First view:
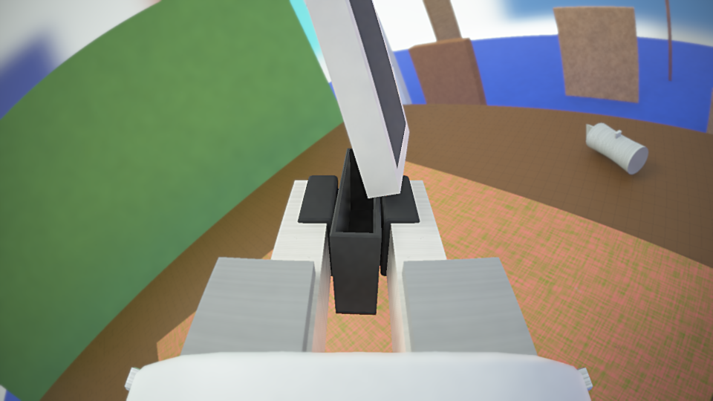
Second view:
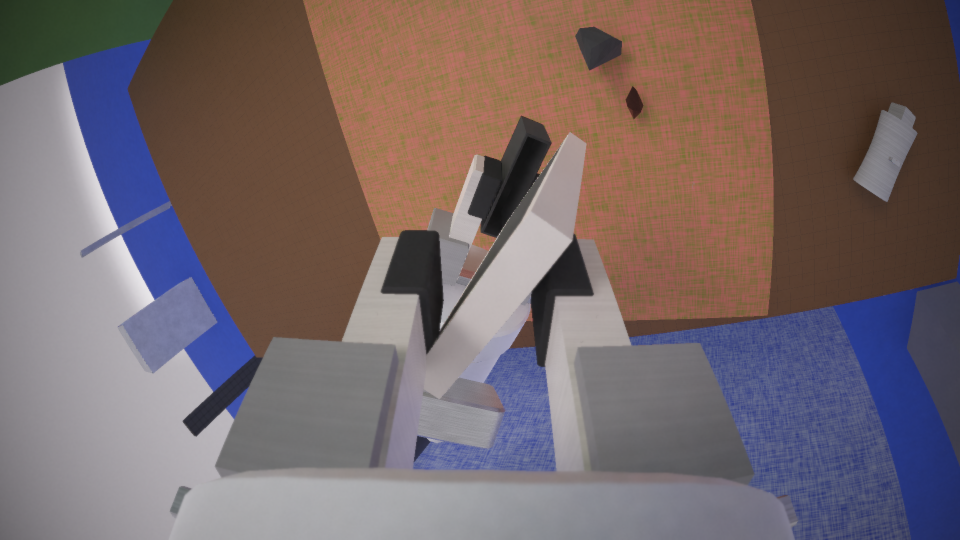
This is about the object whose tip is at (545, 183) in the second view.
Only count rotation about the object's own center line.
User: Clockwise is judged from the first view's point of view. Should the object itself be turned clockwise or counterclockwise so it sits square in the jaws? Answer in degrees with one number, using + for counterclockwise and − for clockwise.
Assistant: 31
